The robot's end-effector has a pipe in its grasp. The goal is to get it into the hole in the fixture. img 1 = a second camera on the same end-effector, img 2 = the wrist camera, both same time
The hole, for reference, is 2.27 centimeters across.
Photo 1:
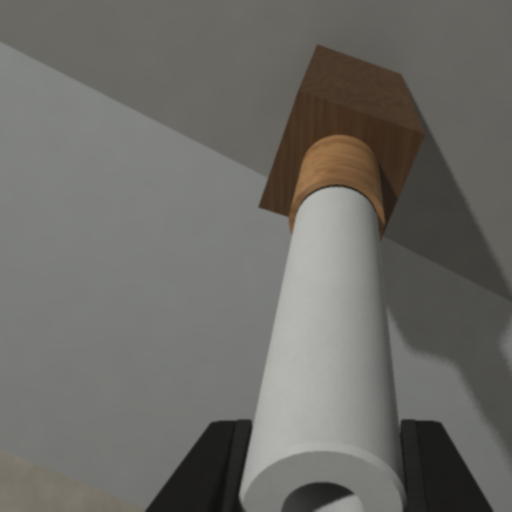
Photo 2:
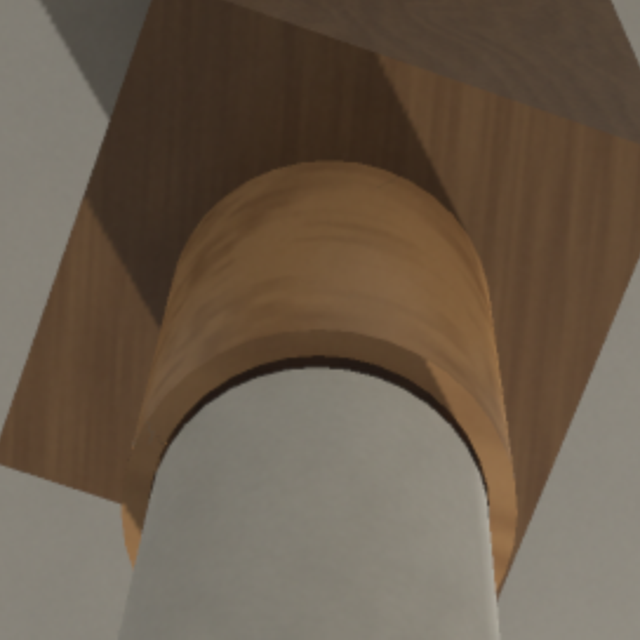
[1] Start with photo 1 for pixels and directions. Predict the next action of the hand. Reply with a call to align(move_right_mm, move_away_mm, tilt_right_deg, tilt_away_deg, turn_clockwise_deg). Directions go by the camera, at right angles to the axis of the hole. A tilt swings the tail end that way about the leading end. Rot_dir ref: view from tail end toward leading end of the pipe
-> align(0.0, 0.1, 0, 0, 0)

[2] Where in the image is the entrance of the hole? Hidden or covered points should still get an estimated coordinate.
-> [336, 222]

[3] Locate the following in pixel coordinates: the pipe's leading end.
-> [336, 224]

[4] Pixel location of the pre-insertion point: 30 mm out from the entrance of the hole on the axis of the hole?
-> [332, 293]

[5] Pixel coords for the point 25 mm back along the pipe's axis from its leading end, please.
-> [333, 283]

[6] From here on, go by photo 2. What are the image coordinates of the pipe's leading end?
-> [318, 526]

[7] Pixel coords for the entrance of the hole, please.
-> [319, 513]

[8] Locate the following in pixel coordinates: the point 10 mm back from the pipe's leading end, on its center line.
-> [313, 607]

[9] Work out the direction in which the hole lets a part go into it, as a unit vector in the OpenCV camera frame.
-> [0.00, -0.23, 0.97]

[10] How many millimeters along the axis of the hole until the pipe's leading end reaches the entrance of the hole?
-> 1 mm

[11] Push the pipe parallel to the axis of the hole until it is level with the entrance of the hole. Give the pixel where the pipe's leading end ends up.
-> [319, 515]

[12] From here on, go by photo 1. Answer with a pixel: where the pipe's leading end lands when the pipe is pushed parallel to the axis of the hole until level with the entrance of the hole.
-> [336, 222]
